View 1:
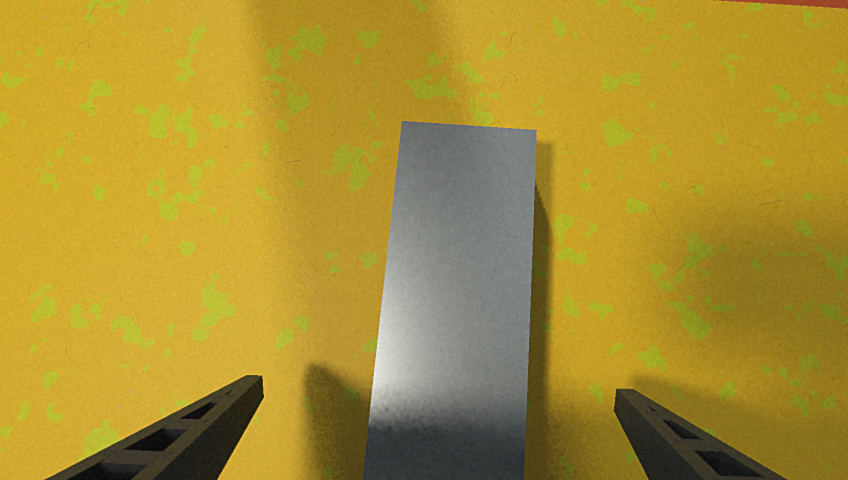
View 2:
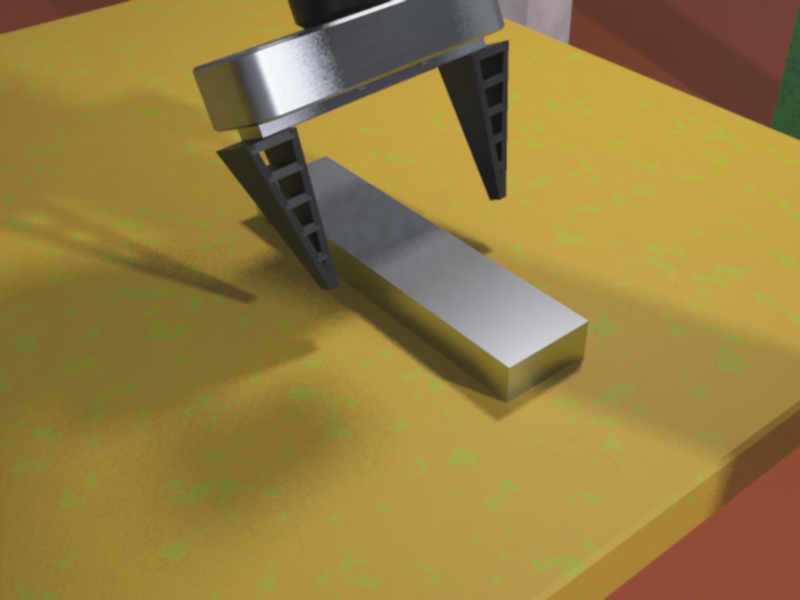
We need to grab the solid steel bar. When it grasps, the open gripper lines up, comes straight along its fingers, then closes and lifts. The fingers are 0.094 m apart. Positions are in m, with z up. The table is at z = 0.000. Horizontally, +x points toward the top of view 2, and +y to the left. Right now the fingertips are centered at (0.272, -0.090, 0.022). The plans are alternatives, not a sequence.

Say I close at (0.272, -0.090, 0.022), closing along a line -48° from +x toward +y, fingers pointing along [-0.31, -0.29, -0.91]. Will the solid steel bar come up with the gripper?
No.

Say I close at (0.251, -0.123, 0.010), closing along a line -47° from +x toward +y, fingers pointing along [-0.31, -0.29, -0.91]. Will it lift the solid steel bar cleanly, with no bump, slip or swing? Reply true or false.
false

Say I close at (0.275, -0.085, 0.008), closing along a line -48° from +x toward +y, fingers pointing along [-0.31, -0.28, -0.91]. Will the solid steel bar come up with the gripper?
Yes

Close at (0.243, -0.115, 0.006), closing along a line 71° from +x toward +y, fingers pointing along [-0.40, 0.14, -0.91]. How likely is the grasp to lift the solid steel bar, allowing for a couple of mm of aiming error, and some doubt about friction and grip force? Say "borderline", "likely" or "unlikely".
unlikely

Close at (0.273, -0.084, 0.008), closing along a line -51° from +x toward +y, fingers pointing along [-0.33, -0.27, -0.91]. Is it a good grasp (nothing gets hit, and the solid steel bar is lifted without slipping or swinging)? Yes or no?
Yes

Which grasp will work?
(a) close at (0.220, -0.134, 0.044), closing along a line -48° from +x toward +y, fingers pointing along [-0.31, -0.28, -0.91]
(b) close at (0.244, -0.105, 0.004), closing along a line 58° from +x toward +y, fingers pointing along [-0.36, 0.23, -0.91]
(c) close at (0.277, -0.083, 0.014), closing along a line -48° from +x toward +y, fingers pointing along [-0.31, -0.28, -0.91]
(c)

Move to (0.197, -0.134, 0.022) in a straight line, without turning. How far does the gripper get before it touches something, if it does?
All the way

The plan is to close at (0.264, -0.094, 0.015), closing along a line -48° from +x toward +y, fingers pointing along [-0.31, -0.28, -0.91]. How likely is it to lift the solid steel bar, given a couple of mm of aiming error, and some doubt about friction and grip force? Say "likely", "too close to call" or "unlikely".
too close to call

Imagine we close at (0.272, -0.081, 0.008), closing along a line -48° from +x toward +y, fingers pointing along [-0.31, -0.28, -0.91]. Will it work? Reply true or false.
true
